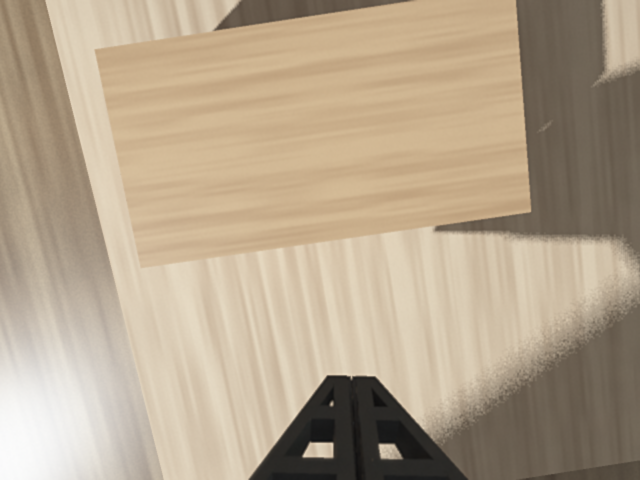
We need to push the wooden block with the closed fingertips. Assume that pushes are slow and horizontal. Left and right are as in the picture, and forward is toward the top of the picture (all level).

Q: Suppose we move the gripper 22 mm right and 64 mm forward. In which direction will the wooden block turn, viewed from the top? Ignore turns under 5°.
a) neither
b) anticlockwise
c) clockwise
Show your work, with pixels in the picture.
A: The push goes from (350, 381) to (454, 106).
In the picture, it goes mostly up.
The center of mass is at (318, 136).
The push's line passes right of the center of mass.
Pushing up, right of the center of mass, turns it counterclockwise.
Answer: b
